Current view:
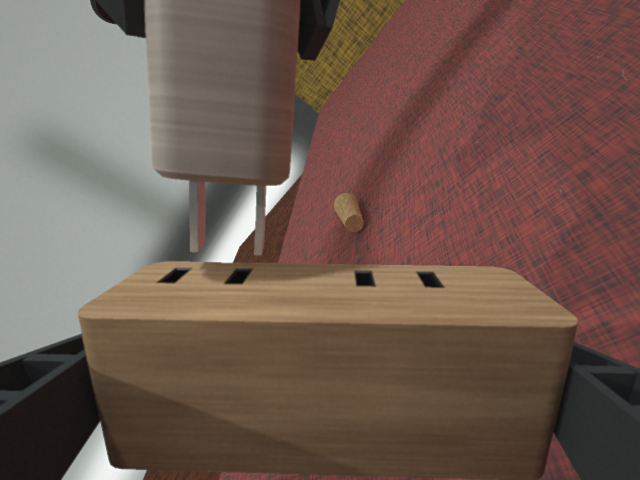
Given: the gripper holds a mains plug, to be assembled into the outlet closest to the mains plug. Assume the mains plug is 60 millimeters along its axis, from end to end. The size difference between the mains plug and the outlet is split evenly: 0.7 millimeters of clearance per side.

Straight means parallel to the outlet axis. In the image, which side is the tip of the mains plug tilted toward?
Left
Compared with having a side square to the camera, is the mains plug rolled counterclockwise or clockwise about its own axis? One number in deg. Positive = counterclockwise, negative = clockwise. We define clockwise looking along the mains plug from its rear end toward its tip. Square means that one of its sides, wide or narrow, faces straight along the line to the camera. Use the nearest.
-10
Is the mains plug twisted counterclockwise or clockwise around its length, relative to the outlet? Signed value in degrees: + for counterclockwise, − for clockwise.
7
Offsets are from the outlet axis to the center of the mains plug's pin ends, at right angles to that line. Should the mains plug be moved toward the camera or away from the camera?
toward the camera
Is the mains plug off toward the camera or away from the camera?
away from the camera
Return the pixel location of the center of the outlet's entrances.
[207, 275]
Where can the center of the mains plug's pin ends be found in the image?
[229, 250]
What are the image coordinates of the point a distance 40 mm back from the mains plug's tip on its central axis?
[231, 41]
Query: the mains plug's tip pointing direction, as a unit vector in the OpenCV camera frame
[-0.09, 0.96, 0.27]
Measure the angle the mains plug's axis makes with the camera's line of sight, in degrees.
72°
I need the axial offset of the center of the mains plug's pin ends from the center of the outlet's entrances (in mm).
3.2 mm
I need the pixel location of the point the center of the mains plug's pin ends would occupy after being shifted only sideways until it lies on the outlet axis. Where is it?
[205, 260]
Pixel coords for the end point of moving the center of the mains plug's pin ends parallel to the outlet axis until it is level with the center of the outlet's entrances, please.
[230, 264]
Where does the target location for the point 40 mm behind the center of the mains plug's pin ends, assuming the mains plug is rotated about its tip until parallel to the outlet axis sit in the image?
[213, 40]
